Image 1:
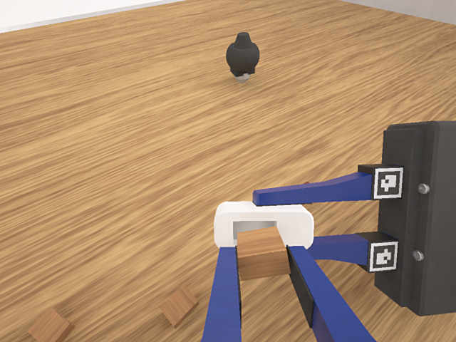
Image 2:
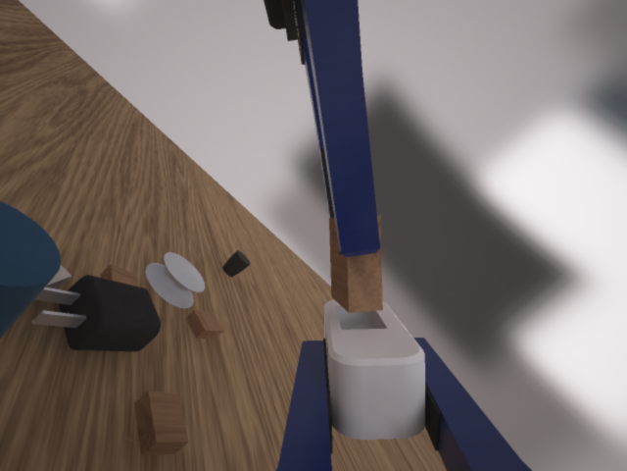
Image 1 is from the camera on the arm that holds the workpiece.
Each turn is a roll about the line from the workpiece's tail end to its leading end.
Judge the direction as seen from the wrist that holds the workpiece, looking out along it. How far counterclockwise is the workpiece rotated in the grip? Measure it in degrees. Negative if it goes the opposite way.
+11
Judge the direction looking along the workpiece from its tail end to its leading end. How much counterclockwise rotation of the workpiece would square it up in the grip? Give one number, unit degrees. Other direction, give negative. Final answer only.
-11
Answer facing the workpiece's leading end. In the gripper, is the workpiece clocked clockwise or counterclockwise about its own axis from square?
Clockwise
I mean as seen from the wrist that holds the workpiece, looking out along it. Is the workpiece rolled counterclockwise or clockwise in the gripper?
Counterclockwise
